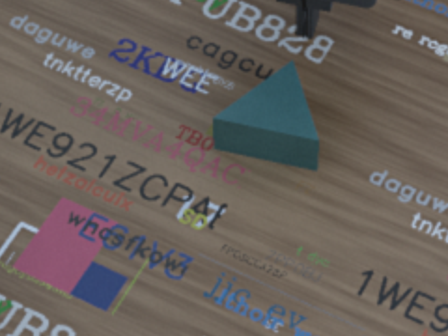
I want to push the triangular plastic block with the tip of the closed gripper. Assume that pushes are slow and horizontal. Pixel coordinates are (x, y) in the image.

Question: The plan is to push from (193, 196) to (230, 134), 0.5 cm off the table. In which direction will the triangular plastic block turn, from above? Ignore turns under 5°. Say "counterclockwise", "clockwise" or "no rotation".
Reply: clockwise
